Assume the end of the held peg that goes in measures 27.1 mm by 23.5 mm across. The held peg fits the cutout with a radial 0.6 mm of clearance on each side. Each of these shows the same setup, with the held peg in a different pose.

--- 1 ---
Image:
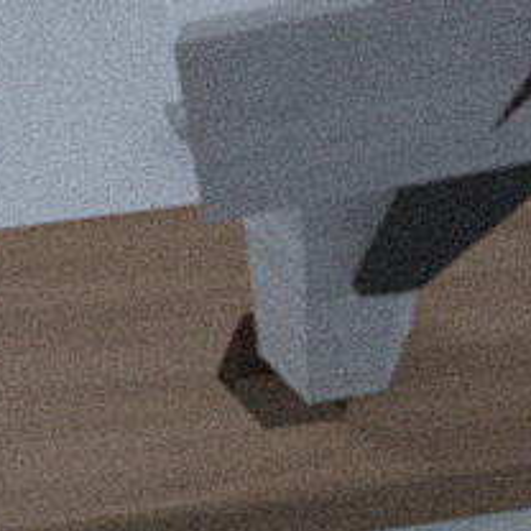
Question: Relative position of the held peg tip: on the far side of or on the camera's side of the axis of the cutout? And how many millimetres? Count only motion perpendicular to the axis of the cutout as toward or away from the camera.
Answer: 3.1 mm to the far side

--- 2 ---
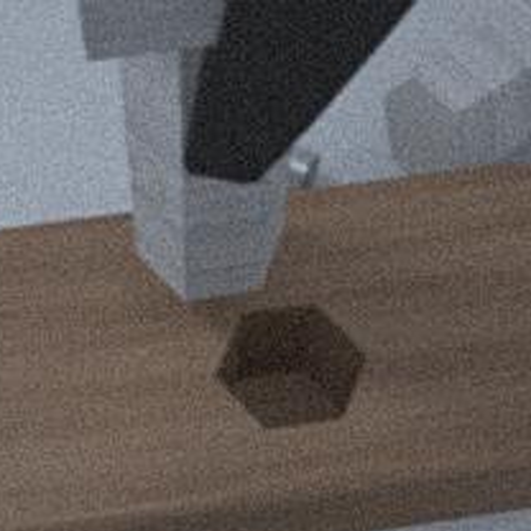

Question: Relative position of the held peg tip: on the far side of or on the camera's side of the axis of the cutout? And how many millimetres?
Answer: 20.1 mm to the far side

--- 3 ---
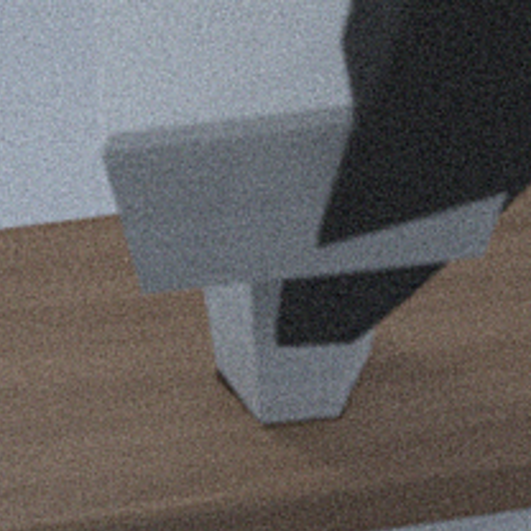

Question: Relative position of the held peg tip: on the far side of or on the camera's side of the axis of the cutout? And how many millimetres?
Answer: 2.1 mm to the camera's side

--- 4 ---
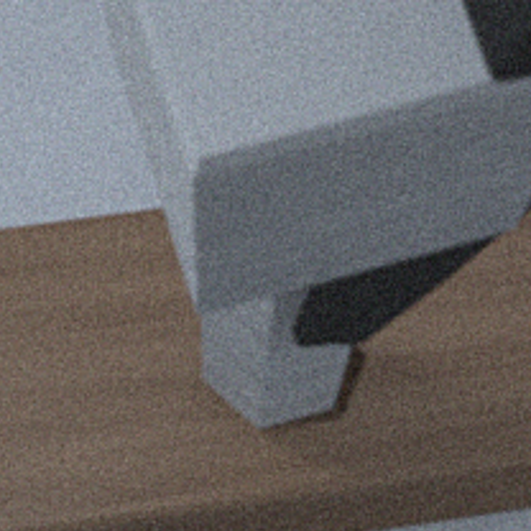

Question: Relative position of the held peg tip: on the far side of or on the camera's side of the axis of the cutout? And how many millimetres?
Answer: 1.9 mm to the camera's side

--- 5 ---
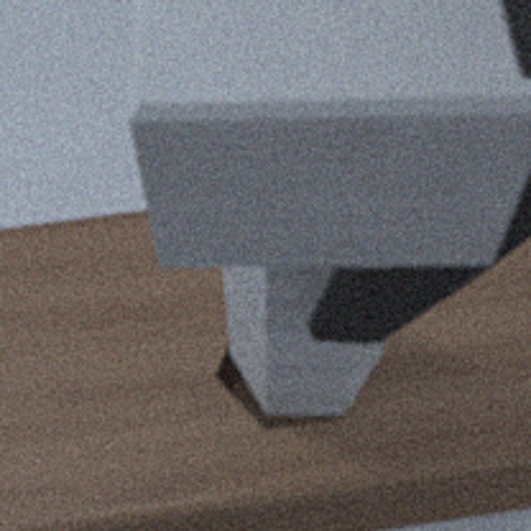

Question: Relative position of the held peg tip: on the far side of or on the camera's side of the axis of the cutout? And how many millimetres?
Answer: 0.7 mm to the far side
